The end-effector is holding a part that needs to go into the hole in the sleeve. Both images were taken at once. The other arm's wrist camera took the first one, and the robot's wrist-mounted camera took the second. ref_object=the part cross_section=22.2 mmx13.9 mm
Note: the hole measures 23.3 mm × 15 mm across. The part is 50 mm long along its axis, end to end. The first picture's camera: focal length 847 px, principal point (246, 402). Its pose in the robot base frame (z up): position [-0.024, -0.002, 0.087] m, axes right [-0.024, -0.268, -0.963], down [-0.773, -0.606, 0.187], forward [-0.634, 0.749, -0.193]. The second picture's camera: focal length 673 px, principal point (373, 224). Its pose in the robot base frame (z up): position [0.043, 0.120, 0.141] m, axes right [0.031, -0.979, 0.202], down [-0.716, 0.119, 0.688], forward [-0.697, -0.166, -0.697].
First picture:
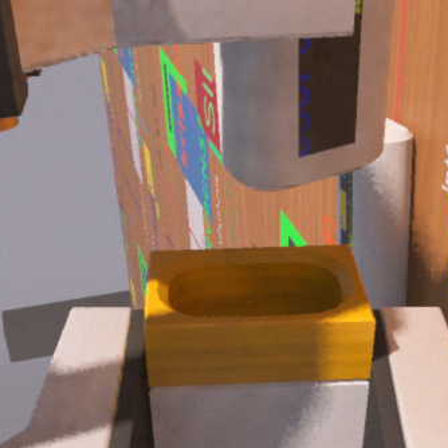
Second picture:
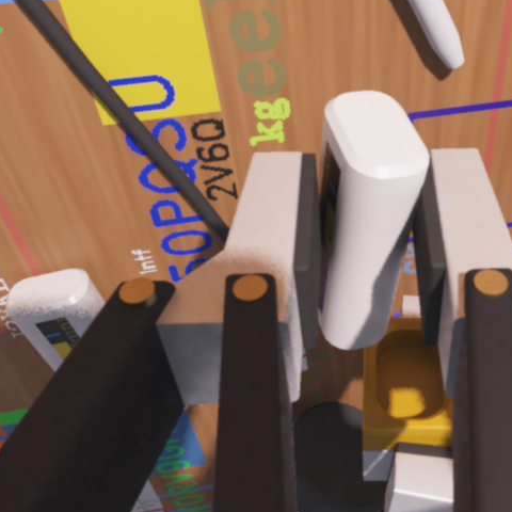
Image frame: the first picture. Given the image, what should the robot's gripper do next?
Tilt the part's back end 8° farther from the camera, pivoting on its tip. Turn it 20° clockwise, as seen from its back end. Shift the part 6 mm left and 15 mm closer to the camera. Then push it straight in.

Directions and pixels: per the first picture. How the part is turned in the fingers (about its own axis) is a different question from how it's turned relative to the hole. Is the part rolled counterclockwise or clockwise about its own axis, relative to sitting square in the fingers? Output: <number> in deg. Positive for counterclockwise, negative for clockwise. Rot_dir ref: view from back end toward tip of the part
18
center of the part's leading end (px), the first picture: (302, 161)
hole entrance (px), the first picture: (254, 281)
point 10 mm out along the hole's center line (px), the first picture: (254, 211)
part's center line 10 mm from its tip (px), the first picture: (303, 91)
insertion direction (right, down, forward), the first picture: [0.01, 0.79, 0.61]
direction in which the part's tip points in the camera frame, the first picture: [0.04, 0.70, 0.71]
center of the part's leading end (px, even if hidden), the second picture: (345, 309)
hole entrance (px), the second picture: (410, 368)
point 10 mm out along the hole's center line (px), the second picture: (412, 340)
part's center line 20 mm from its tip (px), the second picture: (356, 247)
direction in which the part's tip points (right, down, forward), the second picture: [-0.13, 0.69, 0.71]
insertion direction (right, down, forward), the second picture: [0.00, 0.73, 0.68]
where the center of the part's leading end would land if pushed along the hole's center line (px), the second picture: (347, 339)
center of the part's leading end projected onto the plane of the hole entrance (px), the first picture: (300, 232)
